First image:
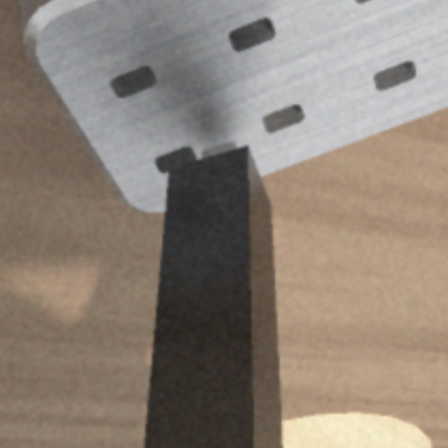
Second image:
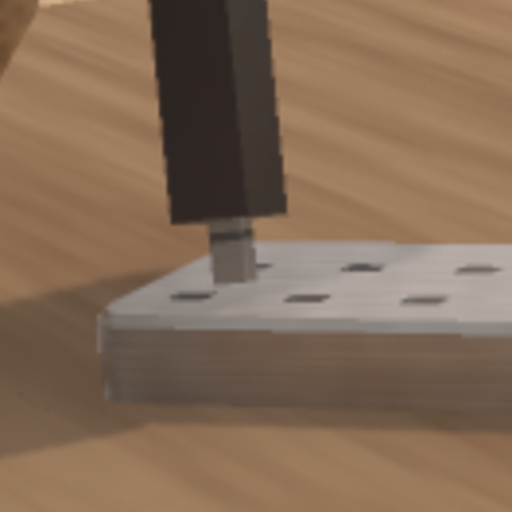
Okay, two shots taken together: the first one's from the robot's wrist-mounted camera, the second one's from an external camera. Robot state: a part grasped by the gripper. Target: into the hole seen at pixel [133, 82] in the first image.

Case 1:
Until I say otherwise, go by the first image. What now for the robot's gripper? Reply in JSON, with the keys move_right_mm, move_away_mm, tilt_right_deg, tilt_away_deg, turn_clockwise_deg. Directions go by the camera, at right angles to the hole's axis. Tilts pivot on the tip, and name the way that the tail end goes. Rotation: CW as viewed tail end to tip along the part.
{"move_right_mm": -7.2, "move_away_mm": -10.9, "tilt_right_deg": 10, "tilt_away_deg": 12, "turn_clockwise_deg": 0}
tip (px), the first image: (221,153)
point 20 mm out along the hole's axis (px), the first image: (164,230)
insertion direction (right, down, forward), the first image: [-0.19, -0.81, 0.56]
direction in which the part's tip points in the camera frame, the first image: [0.00, -0.70, 0.71]
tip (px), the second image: (235,283)
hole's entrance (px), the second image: (249,266)
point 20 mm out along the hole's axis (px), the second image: (228,70)
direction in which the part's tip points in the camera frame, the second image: [0.11, 0.99, -0.04]
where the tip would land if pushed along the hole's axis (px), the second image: (237,297)
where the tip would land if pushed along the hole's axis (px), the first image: (219,144)
